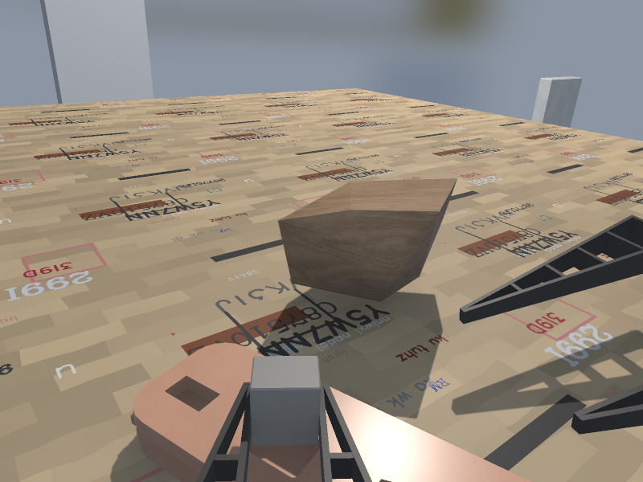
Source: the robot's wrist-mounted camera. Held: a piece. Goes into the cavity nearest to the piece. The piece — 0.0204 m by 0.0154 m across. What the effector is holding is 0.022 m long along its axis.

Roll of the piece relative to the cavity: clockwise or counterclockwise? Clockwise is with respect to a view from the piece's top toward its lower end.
Counterclockwise

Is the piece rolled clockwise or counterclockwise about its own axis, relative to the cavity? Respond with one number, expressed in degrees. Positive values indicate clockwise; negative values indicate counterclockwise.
-36

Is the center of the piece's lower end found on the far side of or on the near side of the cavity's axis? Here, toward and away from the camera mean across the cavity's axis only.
Far side

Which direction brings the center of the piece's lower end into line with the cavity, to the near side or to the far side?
Near side

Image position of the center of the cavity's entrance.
(282, 444)

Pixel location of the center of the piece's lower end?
(285, 426)

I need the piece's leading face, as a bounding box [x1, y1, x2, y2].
[252, 409, 316, 445]

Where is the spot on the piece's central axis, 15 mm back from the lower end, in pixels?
(285, 389)

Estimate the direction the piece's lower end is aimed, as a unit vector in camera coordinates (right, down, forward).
[-0.04, 0.91, 0.41]

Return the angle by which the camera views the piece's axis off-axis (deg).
45

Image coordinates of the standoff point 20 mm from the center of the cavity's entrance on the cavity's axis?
(283, 395)

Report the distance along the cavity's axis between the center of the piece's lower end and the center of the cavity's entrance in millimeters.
6.4 mm

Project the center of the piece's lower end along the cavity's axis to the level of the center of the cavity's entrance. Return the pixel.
(285, 441)

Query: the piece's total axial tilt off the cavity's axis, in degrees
0
